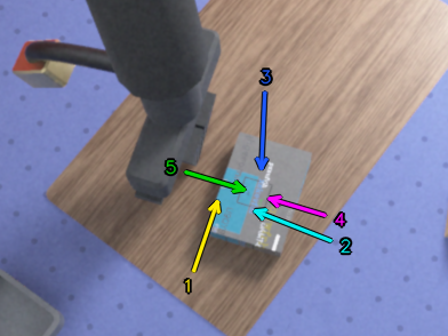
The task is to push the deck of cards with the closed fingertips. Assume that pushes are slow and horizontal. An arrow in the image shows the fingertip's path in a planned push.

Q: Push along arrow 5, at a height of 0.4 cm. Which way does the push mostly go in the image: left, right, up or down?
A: right

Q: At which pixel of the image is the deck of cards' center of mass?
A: [259, 194]

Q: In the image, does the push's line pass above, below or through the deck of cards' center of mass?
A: Through it

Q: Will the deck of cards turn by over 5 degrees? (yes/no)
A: no
